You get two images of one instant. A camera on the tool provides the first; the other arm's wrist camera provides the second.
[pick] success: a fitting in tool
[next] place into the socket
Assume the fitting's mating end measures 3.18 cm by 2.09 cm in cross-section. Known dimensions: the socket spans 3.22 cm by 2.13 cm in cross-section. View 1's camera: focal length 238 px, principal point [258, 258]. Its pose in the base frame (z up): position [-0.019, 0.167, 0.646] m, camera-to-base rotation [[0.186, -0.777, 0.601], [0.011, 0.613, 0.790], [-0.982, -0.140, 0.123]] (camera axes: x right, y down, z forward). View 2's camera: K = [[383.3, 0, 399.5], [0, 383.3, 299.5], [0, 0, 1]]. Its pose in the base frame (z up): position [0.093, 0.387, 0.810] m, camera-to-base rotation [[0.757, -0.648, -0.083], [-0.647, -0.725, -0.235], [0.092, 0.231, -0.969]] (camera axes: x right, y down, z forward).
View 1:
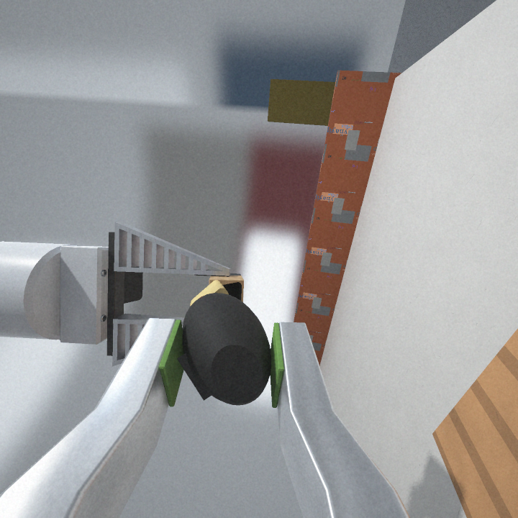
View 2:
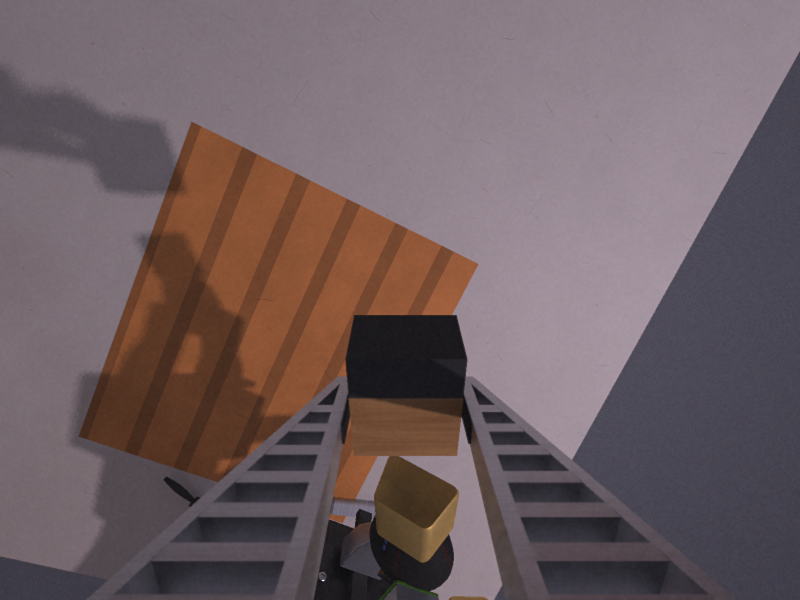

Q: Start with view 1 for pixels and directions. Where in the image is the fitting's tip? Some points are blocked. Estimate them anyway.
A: [215, 310]
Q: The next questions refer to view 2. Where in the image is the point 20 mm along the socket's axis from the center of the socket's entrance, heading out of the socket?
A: [404, 465]
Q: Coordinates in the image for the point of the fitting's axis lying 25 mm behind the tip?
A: [411, 521]
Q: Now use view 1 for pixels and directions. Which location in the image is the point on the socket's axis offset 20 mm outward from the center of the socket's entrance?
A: [226, 312]
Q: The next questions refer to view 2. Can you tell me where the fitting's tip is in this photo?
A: [412, 491]
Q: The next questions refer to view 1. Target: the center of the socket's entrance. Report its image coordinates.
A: [225, 304]
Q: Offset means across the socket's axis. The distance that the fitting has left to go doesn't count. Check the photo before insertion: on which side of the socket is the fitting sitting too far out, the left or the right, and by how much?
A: The left, 6.4 mm
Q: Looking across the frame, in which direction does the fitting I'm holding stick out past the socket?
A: To the left.
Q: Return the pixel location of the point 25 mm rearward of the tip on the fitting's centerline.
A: [219, 323]
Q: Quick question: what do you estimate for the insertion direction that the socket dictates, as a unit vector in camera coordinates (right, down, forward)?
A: [-0.15, -0.05, 0.99]
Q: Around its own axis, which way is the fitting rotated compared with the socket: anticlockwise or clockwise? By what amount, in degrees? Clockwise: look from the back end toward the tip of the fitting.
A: 30° anticlockwise
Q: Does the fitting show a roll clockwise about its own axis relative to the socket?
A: no
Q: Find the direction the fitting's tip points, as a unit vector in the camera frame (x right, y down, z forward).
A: [-0.27, -0.05, 0.96]
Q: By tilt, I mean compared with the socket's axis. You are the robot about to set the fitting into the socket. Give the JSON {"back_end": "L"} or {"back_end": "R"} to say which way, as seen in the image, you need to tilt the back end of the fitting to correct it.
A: {"back_end": "L"}
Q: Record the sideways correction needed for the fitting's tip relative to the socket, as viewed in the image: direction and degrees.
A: Right, 7°
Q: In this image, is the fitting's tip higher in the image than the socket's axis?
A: yes
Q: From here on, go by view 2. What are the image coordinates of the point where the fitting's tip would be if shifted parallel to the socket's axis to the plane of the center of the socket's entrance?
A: [413, 443]
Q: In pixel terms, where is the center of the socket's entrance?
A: [404, 429]
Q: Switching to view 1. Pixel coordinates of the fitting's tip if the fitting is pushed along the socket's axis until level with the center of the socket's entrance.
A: [216, 300]
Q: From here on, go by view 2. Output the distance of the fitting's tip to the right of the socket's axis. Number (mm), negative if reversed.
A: 3.3
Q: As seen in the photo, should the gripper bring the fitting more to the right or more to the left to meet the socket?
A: It should bring it more to the left.
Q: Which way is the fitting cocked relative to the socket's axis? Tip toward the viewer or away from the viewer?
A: toward
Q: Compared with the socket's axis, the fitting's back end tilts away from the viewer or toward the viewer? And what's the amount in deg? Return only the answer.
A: 7° away
